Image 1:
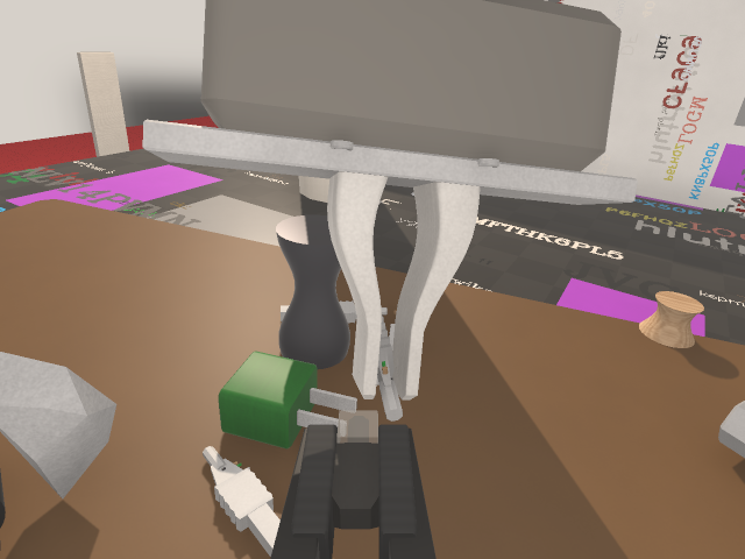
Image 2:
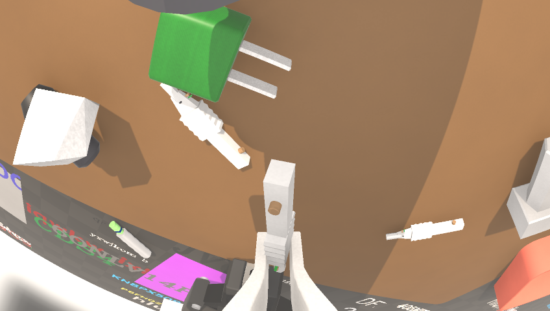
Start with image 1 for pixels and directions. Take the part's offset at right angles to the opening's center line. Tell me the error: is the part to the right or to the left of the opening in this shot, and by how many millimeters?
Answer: To the right, 8 millimeters
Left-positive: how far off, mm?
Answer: -8 mm
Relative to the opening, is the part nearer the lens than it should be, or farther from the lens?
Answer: Farther
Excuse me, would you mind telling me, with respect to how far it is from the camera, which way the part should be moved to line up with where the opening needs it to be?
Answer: Nearer the camera
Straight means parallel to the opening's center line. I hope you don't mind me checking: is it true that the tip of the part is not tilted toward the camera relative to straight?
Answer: Yes
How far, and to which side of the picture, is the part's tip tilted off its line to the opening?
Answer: 8° to the right
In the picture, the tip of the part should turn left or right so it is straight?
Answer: left
